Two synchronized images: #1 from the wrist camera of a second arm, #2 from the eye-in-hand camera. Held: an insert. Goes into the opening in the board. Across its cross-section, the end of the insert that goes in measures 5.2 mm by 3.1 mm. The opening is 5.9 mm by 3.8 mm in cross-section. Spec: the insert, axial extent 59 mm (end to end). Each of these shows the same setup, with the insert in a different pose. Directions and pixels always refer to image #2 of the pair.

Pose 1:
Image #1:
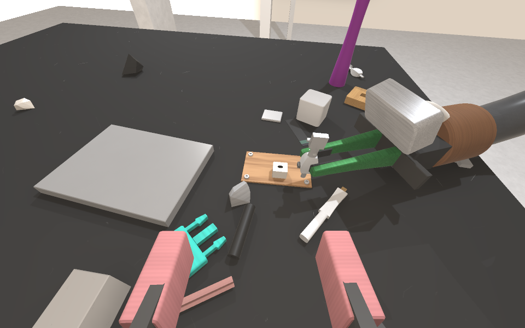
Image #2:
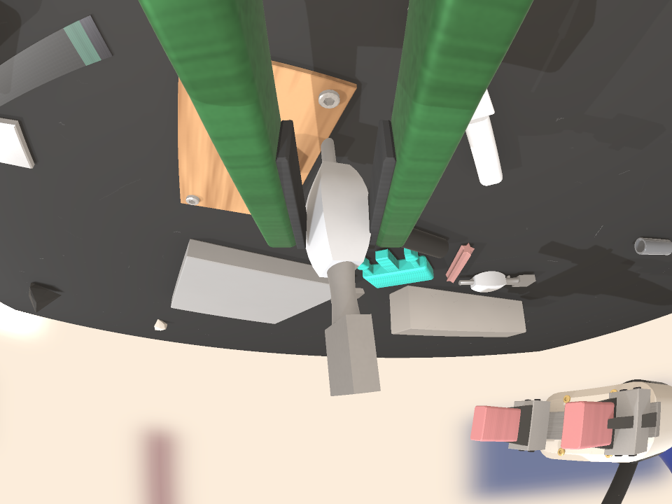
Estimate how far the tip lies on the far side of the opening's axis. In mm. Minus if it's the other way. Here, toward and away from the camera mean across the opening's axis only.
-20.6

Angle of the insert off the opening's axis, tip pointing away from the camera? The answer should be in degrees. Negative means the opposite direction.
2.2

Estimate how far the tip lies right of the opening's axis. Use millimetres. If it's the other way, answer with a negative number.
15.9

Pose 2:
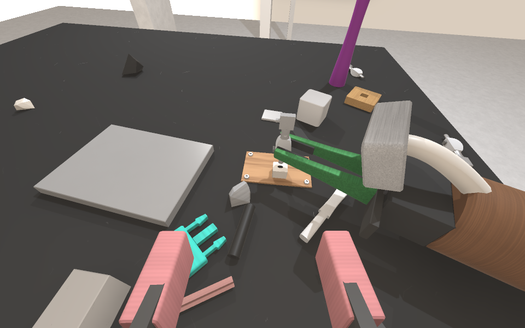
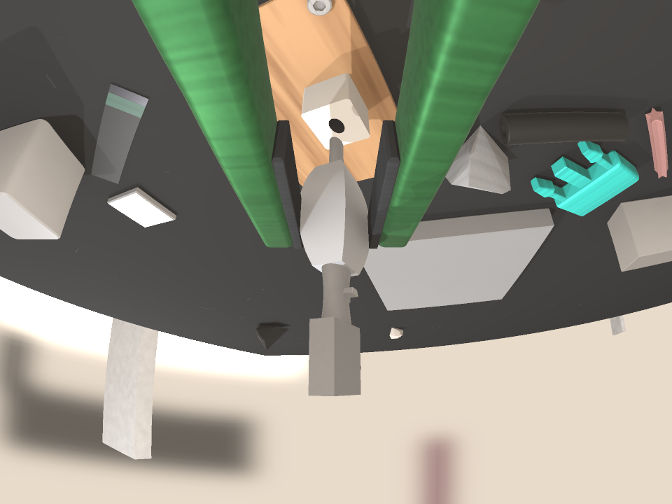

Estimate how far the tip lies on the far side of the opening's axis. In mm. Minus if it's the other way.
0.2

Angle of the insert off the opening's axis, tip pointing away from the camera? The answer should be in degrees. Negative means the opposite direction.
0.0

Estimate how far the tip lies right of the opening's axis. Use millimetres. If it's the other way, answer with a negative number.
-0.1

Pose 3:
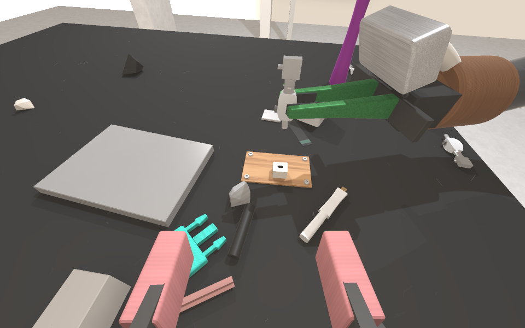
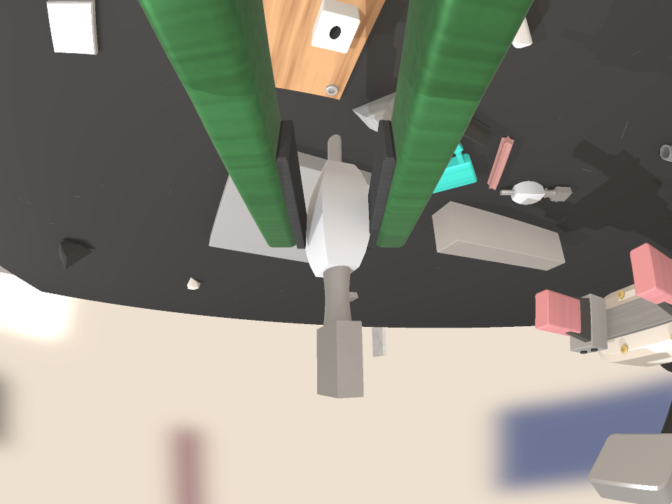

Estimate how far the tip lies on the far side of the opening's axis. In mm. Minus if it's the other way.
1.7

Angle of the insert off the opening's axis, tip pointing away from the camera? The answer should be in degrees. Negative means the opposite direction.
-1.4

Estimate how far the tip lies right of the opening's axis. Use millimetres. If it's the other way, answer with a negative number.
-0.5

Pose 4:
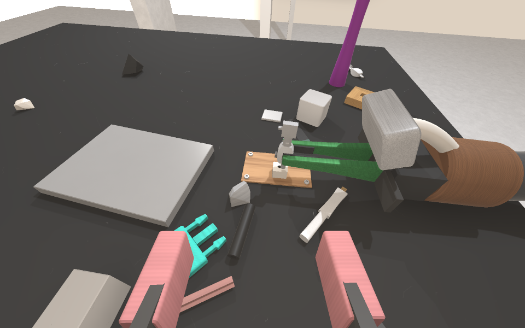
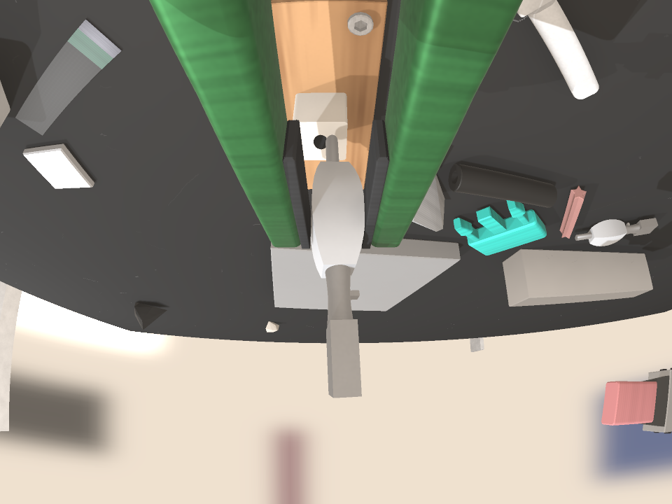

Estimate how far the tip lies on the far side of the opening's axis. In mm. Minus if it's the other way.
-2.6

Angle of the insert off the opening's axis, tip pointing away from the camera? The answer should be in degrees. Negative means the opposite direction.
0.0

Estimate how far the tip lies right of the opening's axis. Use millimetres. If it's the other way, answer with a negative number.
2.8

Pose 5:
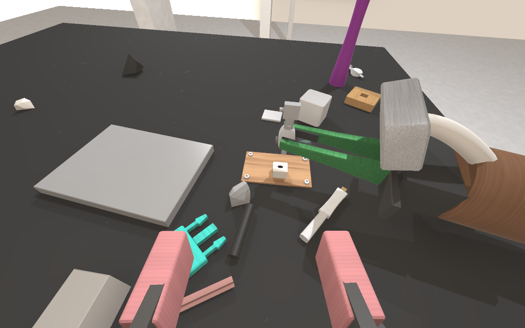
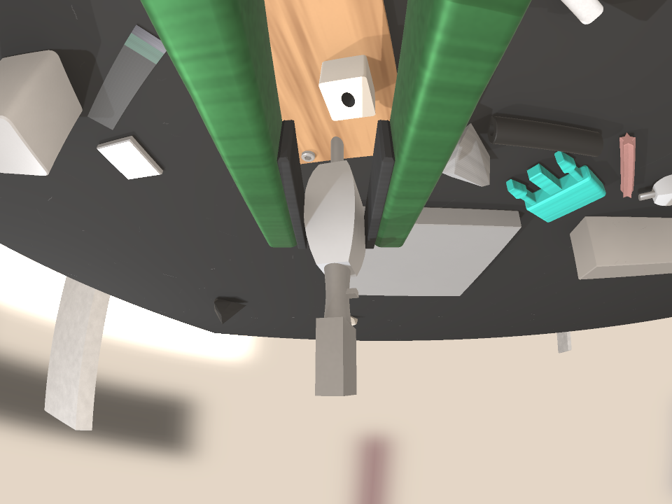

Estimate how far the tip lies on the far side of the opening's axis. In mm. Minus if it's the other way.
-0.9

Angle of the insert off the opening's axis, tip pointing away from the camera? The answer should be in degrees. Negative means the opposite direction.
1.3

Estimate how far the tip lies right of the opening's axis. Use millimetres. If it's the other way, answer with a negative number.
-2.2
